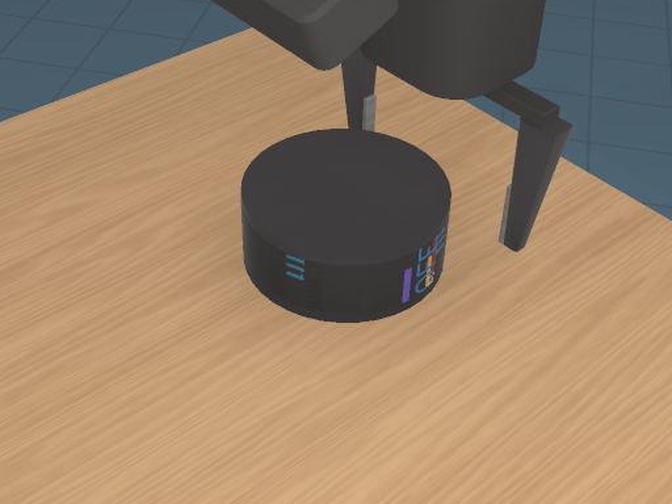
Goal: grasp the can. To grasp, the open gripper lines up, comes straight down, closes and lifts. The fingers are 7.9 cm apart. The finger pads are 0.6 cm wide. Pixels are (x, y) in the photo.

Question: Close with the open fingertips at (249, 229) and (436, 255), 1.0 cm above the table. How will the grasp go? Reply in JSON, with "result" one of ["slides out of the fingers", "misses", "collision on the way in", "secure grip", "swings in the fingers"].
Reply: {"result": "collision on the way in"}
